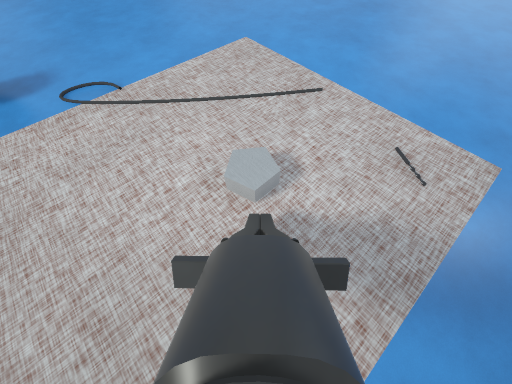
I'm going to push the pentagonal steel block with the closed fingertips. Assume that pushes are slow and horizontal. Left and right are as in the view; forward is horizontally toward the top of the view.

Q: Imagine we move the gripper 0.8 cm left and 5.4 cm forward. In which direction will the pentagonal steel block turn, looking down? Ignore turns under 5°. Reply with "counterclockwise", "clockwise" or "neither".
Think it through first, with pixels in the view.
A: The push goes from (260, 225) to (251, 172).
In the view, it goes mostly up.
The center of mass is at (251, 172).
The push's line passes through the center of mass.
Pushing up, through the center of mass, slides it with almost no turn.
Answer: neither
